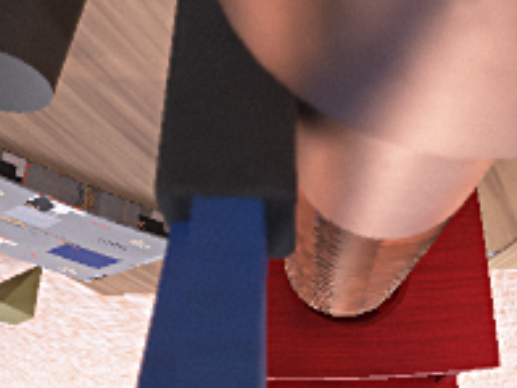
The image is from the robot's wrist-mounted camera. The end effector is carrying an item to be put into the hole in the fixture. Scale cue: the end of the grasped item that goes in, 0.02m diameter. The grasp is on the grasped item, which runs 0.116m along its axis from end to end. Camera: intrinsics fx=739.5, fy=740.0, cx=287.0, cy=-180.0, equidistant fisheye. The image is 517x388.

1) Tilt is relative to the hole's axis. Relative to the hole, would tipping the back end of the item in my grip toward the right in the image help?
No
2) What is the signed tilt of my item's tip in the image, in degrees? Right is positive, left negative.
-2°
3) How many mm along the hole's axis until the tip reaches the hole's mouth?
11.4 mm
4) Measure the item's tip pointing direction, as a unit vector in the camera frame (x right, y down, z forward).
[-0.01, 0.72, 0.69]
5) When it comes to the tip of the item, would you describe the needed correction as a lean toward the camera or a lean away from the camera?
Toward
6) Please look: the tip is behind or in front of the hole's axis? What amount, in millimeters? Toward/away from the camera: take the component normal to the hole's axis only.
2.3 mm in front
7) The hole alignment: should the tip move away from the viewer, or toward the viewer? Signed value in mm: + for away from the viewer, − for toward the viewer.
2.3
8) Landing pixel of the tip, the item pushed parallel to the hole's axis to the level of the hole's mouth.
x=339, y=281
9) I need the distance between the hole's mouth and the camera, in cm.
14.4 cm
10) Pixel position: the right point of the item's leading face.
x=395, y=271
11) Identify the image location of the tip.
x=342, y=262
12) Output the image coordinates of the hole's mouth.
x=348, y=271
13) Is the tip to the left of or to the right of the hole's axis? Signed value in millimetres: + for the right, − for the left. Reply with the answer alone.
-1.3
